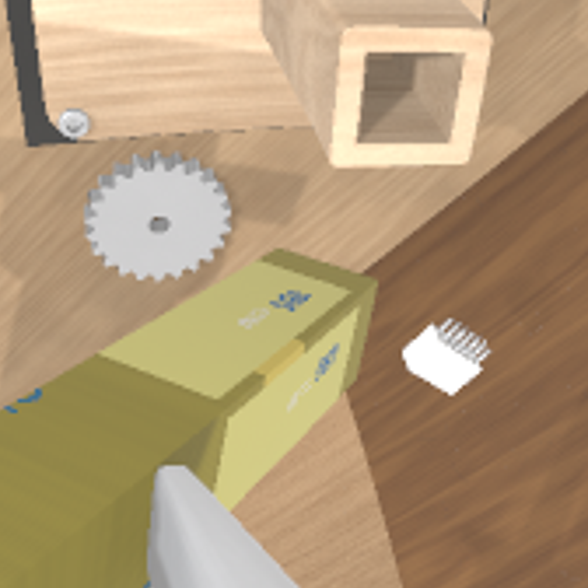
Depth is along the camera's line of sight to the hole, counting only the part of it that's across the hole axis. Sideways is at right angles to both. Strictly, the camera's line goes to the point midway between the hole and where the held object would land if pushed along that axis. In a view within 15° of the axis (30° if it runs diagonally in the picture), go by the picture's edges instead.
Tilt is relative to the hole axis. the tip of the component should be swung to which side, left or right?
left
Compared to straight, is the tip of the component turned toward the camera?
No
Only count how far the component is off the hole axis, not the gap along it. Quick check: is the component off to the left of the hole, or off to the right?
It's off to the left.
